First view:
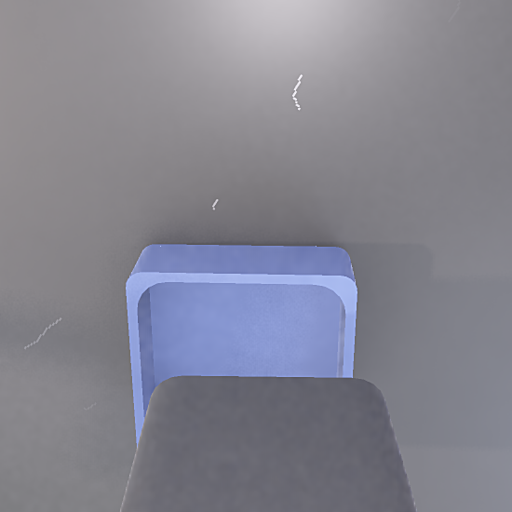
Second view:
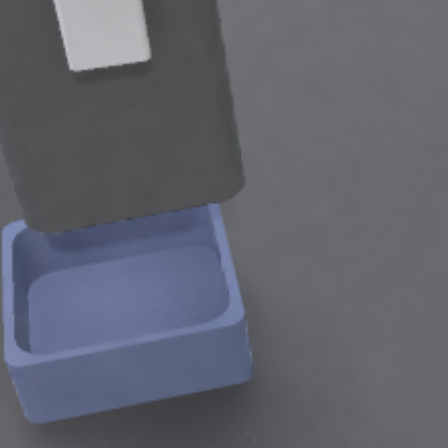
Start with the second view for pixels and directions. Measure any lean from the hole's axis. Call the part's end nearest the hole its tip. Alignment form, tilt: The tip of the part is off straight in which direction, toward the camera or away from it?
The tip is off straight by 2° toward the camera.
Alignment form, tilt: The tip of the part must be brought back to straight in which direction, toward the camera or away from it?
The tip must be brought back 2° away from the camera.
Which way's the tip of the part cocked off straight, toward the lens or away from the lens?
Toward
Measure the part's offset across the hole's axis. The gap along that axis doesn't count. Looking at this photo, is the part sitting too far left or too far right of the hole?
It's sitting too far right.
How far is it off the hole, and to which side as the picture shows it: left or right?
9.7 mm to the right
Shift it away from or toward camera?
Toward
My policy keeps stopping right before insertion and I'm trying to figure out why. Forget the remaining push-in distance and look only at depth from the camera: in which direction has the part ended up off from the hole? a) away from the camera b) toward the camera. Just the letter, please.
a
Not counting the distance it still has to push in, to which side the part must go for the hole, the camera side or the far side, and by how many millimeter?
To the camera side, 7.1 mm.
